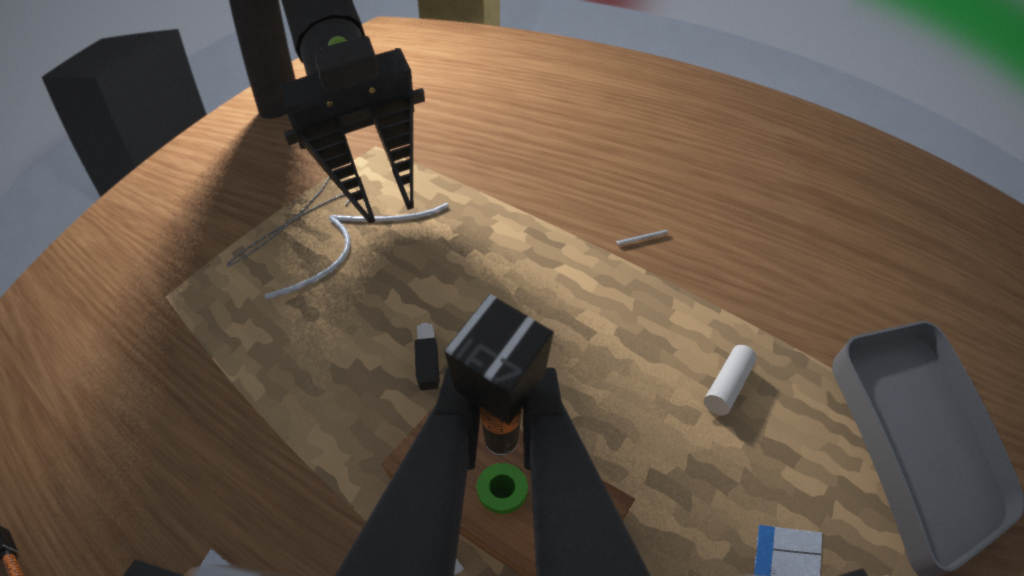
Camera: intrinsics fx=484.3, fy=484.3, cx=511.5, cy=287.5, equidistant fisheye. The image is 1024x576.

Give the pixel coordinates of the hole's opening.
(502, 486)
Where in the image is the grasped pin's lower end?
(501, 439)
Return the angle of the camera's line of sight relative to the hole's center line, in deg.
18
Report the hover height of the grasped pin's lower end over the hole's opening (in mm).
76.3
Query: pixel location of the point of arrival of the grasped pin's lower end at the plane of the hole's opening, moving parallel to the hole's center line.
(504, 496)
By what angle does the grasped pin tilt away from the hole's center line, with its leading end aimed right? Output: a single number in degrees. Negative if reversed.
0
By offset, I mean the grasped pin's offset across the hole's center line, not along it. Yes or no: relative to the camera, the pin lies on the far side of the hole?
No
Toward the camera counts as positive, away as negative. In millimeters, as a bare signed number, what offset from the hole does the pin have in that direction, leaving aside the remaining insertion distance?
5.7
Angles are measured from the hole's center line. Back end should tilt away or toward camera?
away
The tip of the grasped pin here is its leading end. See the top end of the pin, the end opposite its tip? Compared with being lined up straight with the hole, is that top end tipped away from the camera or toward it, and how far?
Toward the camera, 10 degrees.
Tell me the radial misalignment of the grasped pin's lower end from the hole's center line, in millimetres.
5.8
